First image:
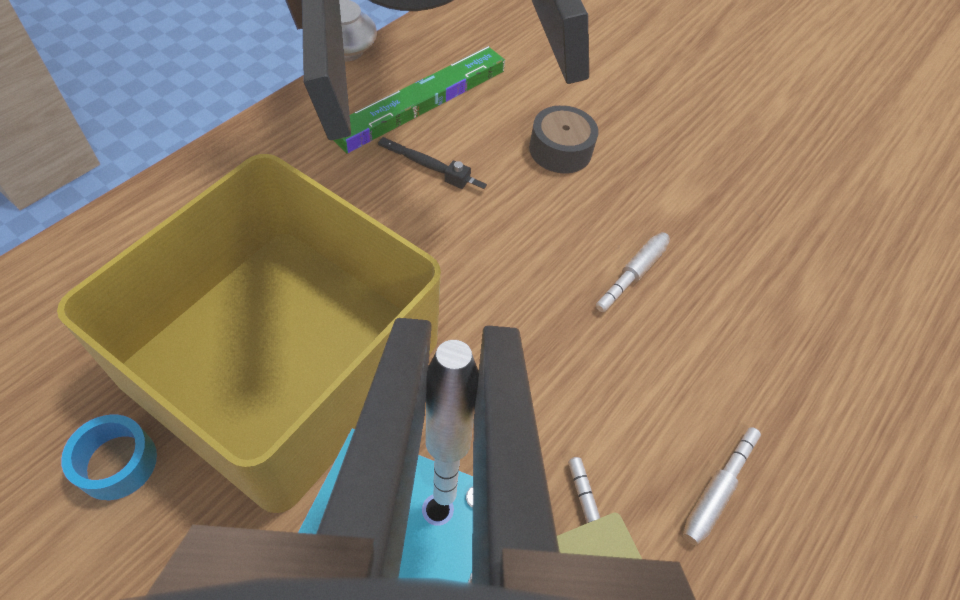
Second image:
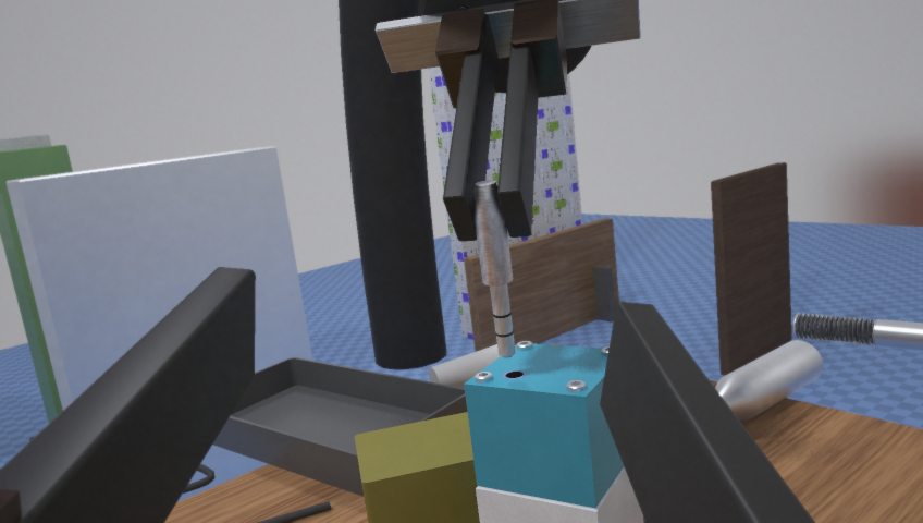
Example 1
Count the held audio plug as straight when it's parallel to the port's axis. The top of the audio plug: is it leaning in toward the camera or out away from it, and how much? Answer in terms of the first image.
Out away from the camera, 8 degrees
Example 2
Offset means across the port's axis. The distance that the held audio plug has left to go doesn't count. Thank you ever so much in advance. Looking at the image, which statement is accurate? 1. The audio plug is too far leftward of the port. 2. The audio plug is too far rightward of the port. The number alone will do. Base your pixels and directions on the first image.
2
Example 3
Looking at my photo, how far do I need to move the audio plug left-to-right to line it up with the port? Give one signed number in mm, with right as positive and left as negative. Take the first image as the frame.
-1.5 mm
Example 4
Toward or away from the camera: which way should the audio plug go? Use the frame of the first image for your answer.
Toward the camera
